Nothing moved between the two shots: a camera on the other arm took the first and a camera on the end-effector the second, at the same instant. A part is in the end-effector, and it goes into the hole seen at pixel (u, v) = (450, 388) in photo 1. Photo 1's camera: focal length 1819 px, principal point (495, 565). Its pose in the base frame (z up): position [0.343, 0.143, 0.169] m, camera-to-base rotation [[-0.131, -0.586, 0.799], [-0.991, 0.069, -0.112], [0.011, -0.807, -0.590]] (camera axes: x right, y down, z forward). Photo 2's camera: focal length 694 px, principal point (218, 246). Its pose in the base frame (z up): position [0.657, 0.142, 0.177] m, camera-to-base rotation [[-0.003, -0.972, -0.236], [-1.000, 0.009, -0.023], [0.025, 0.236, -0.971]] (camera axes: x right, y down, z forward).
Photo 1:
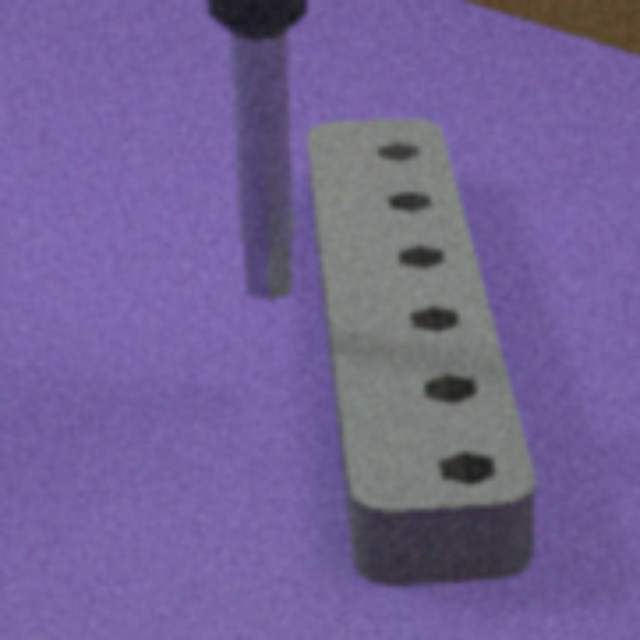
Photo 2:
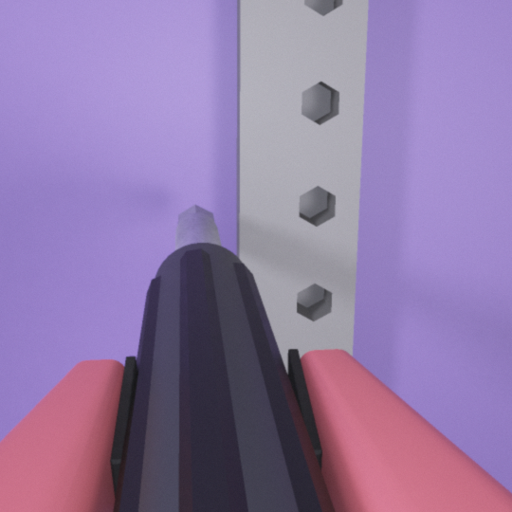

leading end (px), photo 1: (268, 290)
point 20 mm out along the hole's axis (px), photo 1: (450, 280)
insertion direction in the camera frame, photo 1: [-0.01, 0.81, 0.59]
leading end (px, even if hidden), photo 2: (196, 223)
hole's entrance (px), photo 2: (314, 302)
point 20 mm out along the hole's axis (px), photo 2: (328, 331)
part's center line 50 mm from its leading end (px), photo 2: (202, 292)
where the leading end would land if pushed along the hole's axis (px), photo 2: (196, 216)
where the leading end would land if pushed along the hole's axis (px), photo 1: (271, 333)
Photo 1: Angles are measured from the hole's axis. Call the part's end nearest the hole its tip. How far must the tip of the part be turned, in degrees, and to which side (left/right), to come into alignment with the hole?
2 degrees, right
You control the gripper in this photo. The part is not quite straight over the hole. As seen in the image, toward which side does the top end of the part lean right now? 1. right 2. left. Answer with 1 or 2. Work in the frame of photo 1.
1
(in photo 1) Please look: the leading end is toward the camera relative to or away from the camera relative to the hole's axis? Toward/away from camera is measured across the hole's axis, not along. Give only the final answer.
away
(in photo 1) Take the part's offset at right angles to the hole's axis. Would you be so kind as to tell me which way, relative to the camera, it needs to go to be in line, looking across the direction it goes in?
Toward the camera
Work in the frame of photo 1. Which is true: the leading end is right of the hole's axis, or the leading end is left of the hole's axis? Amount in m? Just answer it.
left, 0.0300 m
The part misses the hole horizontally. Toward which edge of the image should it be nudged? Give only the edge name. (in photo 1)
right
